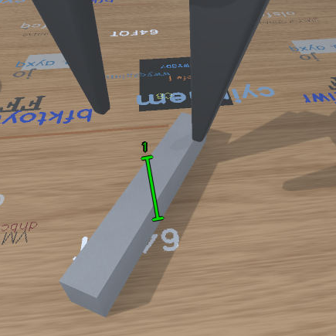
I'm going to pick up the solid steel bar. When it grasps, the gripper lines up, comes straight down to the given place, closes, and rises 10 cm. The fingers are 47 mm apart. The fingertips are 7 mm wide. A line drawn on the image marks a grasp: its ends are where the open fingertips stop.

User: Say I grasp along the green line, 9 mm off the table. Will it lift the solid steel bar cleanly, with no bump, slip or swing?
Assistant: No
